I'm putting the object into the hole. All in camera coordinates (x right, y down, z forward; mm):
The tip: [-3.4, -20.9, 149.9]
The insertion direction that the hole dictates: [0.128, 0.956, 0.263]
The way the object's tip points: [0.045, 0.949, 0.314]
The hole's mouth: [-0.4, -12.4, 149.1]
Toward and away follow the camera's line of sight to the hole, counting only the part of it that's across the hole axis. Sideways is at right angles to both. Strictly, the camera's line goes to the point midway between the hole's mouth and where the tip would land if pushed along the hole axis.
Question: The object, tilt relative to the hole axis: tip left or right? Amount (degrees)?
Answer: Left, 5°
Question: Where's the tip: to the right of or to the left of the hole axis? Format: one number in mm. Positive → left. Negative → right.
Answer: 1.8
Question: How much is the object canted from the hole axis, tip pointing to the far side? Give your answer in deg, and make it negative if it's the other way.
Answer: 3
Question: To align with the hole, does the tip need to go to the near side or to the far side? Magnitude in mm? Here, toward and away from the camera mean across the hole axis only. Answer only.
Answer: Near side, 3.1 mm
